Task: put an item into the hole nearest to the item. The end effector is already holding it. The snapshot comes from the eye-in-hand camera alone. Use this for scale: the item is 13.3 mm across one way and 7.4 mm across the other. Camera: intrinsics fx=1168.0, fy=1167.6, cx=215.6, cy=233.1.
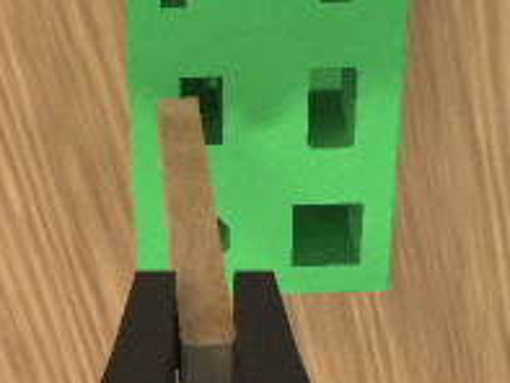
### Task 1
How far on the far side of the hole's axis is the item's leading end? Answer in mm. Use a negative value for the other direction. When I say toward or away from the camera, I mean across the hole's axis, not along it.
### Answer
1.9
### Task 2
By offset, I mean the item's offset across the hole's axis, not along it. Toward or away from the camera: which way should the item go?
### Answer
Toward the camera
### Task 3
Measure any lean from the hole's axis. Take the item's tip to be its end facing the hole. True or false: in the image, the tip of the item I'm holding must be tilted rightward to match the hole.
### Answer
True
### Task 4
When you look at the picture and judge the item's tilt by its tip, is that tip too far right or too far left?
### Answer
The tip is too far left.
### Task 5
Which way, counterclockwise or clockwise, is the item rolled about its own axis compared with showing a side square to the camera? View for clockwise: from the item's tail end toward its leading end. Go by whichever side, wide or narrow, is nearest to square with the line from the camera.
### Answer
Clockwise
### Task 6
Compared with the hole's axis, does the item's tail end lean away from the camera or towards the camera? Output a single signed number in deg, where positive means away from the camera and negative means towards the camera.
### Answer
6
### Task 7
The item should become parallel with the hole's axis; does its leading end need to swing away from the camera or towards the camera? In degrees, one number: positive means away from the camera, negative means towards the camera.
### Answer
6
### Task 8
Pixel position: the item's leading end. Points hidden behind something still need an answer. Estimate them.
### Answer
(177, 128)
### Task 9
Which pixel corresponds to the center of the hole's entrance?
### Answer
(201, 111)
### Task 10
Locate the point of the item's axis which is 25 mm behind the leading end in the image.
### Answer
(186, 198)
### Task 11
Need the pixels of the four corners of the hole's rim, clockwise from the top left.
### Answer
(179, 77), (222, 76), (222, 144), (180, 145)
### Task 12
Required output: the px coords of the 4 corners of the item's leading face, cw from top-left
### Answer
(160, 100), (193, 98), (194, 155), (162, 156)
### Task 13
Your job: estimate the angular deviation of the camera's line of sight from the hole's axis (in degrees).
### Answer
22
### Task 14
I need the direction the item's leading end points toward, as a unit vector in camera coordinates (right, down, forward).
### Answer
[-0.09, -0.55, 0.83]
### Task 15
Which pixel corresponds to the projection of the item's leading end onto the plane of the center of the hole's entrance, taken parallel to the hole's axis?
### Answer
(177, 122)
